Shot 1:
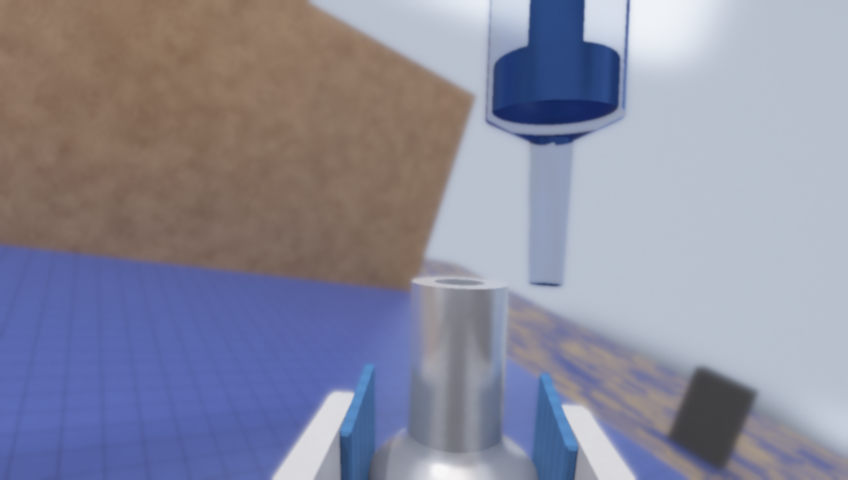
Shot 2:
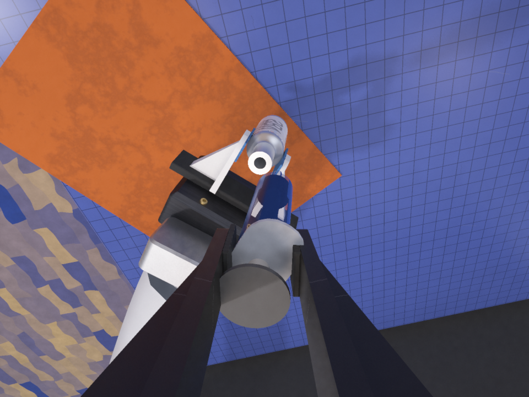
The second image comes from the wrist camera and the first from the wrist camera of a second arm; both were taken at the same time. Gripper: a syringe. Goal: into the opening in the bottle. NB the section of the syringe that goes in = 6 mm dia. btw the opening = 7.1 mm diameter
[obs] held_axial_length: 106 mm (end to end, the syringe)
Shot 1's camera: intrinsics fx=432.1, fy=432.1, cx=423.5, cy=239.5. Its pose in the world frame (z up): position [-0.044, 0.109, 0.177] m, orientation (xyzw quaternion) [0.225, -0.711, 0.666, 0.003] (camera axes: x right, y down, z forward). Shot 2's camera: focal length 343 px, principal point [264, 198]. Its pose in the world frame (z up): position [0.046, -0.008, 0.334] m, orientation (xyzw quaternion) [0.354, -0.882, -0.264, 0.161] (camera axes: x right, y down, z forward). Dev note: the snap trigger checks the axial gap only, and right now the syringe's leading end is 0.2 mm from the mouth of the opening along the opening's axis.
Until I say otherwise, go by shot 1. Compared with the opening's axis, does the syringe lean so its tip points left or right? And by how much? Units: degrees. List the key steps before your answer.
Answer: Tip at [545, 284]
30 mm back along its center line: [554, 66]
If it were straight, that would be at [554, 66]
The difference has a component of 0.0 px left
At about 7.58 px/mm, that's 0.0 / 7.58 = 0.0 mm
Its tail end leans asin(0.0 / 30) = 0° that way
=> 0°

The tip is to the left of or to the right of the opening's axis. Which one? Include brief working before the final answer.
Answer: Tip at [545, 284], opening at [459, 282]
Gap along the axis ≈ 0.2 mm
Pushed straight in, it lands at [545, 285]
Its miss has a component of 85.9 px right
Scale that way ≈ 7.3 px/mm
Offset = 85.9 / 7.3 = 11.8 mm
=> right

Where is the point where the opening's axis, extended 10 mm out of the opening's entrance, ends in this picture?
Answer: [462, 210]

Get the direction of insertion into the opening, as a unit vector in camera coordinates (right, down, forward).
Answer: [-0.03, 1.00, 0.02]

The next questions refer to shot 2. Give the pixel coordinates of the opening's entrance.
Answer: [260, 163]

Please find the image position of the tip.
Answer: [277, 173]

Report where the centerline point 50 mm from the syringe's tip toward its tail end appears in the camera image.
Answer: [269, 212]

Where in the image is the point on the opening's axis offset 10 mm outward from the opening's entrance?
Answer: [257, 168]

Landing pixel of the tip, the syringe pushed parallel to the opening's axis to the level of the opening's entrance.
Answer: [277, 173]

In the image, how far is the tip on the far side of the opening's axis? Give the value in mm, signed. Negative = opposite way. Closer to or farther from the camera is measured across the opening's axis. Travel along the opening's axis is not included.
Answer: 3.2
